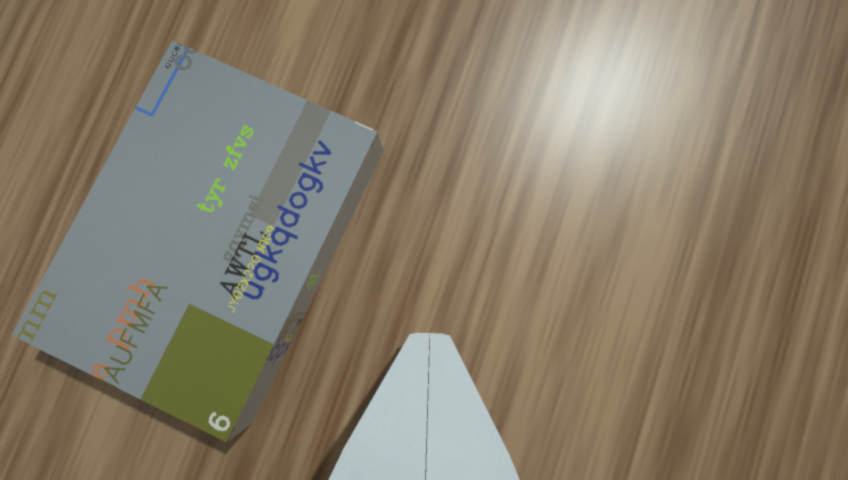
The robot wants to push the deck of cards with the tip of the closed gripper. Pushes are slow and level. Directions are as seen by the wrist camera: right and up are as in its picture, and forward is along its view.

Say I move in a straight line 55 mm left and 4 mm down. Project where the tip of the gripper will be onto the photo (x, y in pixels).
(217, 352)

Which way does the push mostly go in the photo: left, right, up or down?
left

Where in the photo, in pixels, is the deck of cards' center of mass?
(213, 235)

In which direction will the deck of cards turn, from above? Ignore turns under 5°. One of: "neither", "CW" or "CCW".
CW
